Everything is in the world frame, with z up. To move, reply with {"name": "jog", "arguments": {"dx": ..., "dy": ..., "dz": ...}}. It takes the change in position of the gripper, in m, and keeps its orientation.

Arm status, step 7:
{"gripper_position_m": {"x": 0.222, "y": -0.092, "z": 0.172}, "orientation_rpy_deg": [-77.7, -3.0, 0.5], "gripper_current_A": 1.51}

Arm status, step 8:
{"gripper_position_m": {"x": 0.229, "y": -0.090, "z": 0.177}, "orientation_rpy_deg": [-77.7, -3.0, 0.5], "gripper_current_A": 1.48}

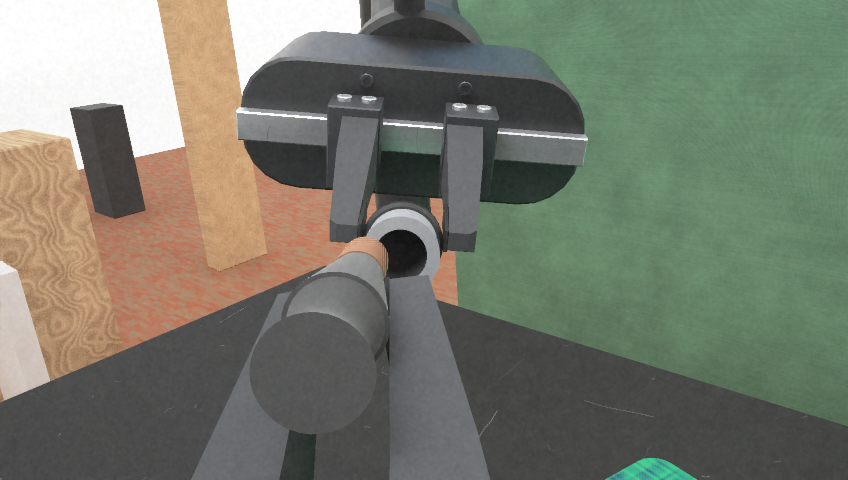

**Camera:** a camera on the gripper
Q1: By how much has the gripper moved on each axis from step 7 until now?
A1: {"x": 0.007, "y": 0.002, "z": 0.005}
